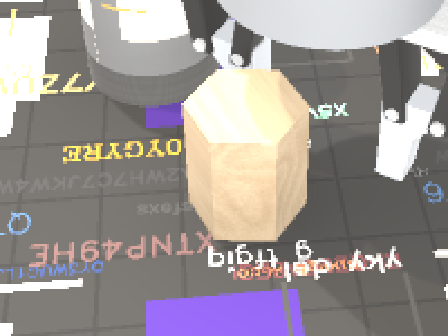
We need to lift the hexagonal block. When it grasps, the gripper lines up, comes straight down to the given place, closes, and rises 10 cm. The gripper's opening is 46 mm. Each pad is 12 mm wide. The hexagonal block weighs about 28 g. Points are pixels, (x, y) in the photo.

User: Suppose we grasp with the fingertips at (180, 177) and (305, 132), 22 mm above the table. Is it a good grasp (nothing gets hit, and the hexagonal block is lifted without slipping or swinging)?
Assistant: Yes.
